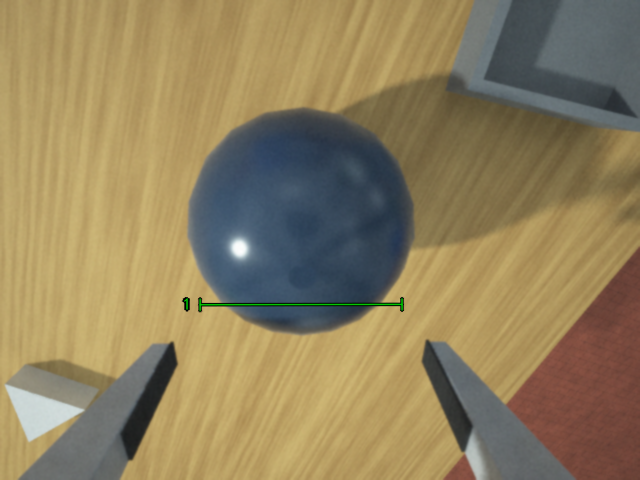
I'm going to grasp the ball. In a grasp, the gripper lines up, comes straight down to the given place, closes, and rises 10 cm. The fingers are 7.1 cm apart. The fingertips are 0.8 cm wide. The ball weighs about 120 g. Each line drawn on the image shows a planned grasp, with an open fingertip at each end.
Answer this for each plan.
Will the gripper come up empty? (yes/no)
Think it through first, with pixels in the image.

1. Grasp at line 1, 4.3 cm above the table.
Open fingertips: [200, 304] and [402, 304]
Way in: clear.
The fingers overlap it by 2.0 cm from their tips.
They meet a corner or a slope.
That's too steep for friction to hold.
Answer: yes
